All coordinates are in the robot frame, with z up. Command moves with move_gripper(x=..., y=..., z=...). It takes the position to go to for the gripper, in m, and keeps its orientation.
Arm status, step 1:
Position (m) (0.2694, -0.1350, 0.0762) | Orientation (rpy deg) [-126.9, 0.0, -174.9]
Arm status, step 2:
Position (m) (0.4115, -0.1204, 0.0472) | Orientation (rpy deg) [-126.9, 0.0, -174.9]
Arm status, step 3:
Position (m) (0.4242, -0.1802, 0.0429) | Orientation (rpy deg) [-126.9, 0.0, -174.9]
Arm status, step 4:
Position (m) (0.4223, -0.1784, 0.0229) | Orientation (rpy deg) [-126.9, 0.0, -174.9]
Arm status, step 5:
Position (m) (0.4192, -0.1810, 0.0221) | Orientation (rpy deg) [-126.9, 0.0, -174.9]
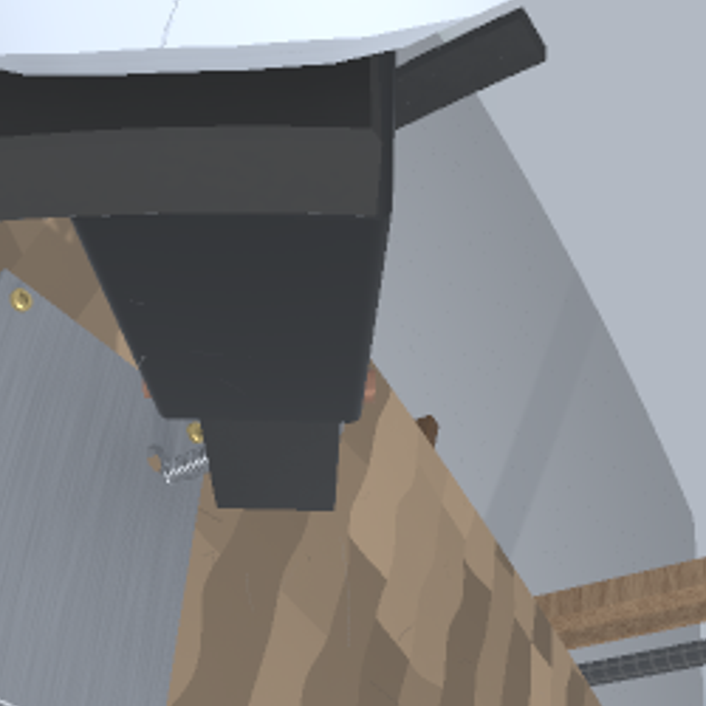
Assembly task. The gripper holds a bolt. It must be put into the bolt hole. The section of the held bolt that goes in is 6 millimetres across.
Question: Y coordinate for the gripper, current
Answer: -0.1810

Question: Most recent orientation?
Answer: [-126.9, 0.0, -174.9]

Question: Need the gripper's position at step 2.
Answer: (0.4115, -0.1204, 0.0472)
